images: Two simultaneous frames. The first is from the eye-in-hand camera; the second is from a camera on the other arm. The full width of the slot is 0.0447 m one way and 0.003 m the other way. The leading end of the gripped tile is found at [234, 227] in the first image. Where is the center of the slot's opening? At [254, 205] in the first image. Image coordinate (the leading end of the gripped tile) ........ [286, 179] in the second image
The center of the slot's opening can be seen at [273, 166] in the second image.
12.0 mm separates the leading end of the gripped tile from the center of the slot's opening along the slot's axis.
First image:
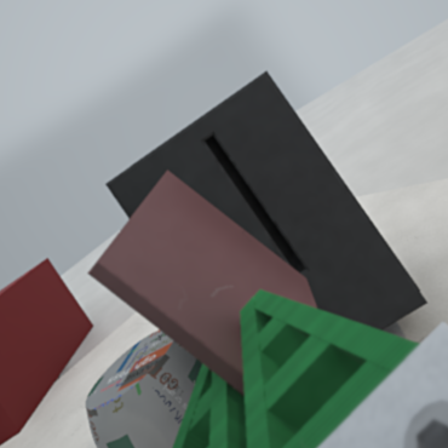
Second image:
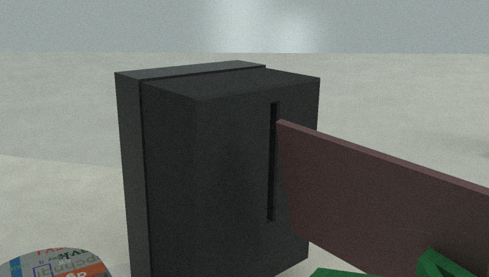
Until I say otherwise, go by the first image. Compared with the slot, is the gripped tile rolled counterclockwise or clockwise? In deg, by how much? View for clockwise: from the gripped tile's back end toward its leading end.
Counterclockwise, 17°
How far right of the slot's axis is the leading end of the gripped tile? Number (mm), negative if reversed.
-5
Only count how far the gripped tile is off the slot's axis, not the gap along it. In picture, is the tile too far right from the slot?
No
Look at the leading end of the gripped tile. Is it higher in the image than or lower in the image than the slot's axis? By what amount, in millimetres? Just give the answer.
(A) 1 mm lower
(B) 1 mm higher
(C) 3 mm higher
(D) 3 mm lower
D
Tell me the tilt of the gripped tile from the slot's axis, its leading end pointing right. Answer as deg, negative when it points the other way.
-4
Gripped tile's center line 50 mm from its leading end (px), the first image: [234, 334]
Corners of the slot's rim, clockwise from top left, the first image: [203, 141], [212, 134], [306, 269], [297, 275]
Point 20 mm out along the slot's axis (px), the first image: [252, 226]
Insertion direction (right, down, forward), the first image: [0.12, -0.05, 0.99]
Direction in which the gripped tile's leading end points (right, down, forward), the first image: [0.05, -0.06, 1.00]
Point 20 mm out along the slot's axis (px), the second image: [317, 184]
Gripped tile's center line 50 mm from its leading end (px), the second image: [444, 251]
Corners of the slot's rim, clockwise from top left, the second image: [272, 103], [278, 102], [273, 222], [267, 224]
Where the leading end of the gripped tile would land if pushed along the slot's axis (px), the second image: [261, 168]
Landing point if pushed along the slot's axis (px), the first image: [237, 214]
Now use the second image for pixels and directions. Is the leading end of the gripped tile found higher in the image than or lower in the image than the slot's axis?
Lower
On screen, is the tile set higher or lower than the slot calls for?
lower
